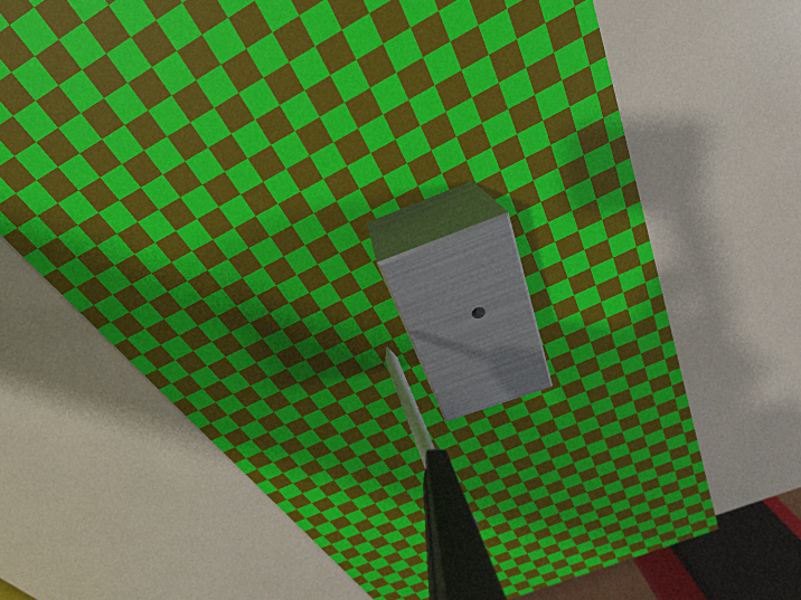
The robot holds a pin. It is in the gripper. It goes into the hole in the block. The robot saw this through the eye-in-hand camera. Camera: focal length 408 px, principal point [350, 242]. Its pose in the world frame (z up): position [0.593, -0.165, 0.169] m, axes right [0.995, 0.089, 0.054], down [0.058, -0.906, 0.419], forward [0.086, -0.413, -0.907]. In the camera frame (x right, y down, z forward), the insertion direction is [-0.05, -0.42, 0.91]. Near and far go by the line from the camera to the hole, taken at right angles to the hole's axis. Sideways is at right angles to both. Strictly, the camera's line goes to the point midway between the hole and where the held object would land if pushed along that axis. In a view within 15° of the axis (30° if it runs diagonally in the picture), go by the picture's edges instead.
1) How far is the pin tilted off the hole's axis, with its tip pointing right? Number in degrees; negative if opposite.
-6
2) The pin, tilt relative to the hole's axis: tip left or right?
left
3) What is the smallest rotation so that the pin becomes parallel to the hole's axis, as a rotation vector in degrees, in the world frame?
[0, -7, 0]
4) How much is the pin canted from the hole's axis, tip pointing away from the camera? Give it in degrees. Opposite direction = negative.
-3
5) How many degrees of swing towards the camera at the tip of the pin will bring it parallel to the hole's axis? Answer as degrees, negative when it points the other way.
-3
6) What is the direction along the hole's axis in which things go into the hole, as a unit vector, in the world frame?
[0.00, 0.00, -1.00]
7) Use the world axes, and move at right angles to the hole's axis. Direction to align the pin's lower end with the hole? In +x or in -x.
+x
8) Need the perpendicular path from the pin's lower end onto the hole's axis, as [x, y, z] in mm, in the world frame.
[37.5, 5.8, 0.0]
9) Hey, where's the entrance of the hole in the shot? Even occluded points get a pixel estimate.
[478, 312]
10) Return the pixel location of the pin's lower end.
[386, 347]
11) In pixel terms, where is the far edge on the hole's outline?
[480, 318]
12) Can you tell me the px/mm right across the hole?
2.6
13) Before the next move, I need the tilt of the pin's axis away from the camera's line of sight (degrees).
42°
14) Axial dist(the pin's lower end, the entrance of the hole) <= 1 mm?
no
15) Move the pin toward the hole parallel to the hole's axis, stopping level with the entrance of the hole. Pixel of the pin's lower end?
[381, 321]
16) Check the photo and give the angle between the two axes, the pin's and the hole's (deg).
7°
